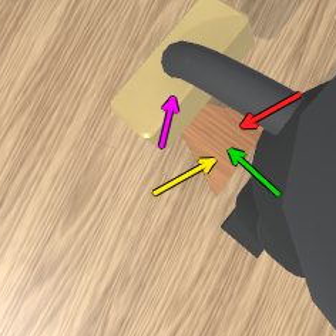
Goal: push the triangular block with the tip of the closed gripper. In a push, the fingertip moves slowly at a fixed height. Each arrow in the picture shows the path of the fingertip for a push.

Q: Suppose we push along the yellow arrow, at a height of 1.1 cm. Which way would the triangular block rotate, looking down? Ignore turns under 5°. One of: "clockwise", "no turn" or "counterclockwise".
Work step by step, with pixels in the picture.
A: The push goes from (155, 193) to (213, 160).
In the picture, it goes mostly right.
The center of mass is at (214, 136).
The push's line passes below the center of mass.
Pushing right, below the center of mass, turns it counterclockwise.
Answer: counterclockwise
